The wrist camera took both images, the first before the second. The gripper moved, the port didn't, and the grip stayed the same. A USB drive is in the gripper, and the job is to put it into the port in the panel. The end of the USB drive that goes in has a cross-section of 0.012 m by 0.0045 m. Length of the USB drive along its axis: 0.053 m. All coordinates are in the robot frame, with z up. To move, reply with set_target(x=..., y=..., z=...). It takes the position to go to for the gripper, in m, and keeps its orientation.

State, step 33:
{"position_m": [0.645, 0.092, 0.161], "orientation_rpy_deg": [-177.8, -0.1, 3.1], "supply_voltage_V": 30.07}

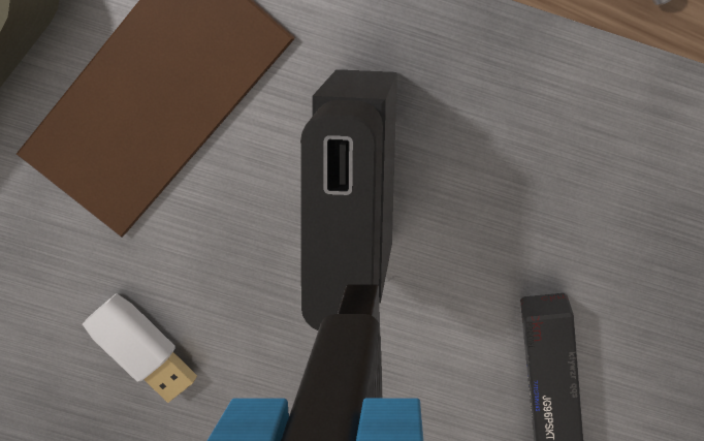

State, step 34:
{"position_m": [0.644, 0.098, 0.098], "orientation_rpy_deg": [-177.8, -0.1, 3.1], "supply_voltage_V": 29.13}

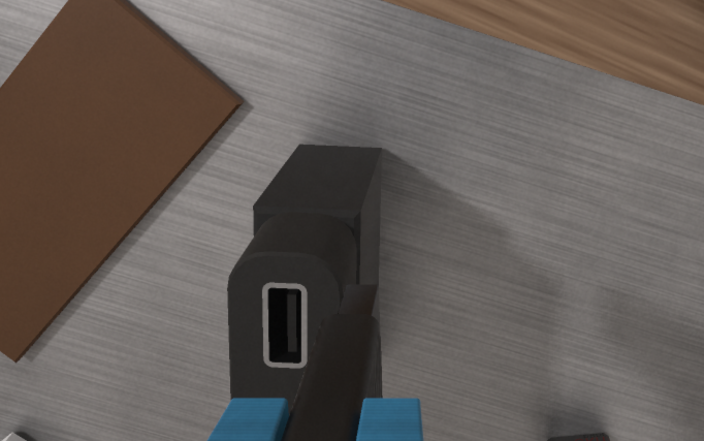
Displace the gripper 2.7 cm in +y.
set_target(x=0.644, y=0.125, z=0.098)
